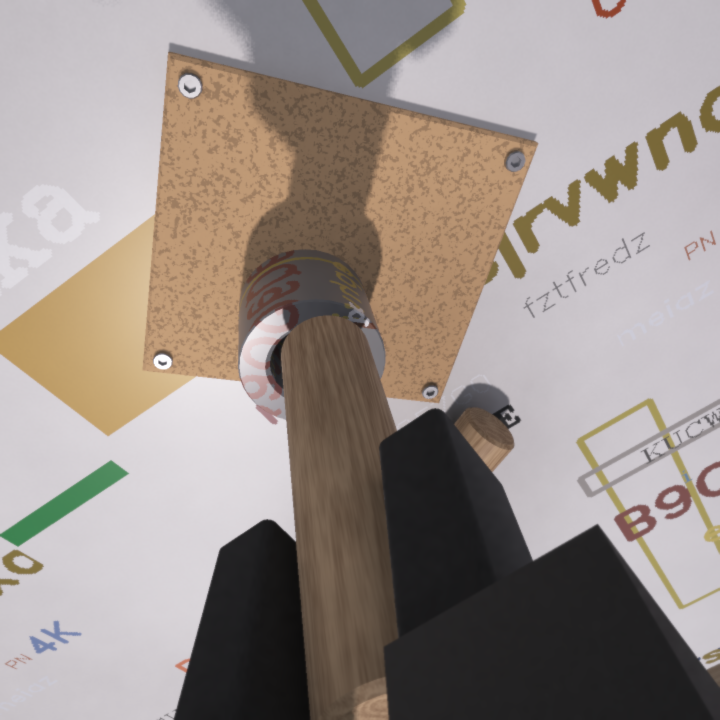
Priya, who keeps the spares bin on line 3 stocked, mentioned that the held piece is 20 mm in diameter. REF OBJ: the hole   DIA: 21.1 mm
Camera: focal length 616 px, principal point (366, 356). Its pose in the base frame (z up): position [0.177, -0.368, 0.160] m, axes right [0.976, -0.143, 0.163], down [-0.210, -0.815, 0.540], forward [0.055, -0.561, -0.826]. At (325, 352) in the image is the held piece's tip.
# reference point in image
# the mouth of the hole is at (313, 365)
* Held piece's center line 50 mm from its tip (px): (357, 513)
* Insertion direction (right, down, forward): [-0.16, -0.54, 0.83]
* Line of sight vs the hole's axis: 34°
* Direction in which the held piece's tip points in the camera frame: [-0.16, -0.51, 0.84]
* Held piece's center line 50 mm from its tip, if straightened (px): (358, 520)
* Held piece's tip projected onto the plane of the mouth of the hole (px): (320, 331)
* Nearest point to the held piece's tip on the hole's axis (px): (317, 387)
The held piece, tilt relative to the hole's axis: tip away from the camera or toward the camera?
Away
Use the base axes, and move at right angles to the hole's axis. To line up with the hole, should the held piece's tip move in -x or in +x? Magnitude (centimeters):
-x, 0.37 cm
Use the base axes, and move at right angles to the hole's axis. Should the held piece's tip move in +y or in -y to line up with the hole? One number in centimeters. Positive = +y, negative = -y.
-0.92
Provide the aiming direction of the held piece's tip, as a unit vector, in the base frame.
[0.00, -0.03, -1.00]
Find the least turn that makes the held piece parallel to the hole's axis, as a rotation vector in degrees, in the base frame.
[2, 0, 0]
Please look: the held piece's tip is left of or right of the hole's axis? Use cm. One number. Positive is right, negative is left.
+0.33
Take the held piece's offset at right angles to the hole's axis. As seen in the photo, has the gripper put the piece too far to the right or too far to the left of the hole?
It has put it too far to the right.
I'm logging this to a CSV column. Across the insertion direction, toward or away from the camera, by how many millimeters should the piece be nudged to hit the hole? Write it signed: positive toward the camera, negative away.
-9.3
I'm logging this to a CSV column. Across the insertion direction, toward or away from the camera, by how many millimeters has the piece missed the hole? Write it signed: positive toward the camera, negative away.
9.3
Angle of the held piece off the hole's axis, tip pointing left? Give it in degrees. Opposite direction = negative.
0
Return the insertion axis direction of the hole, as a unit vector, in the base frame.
[0.00, 0.00, -1.00]
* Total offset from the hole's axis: 0.99 cm
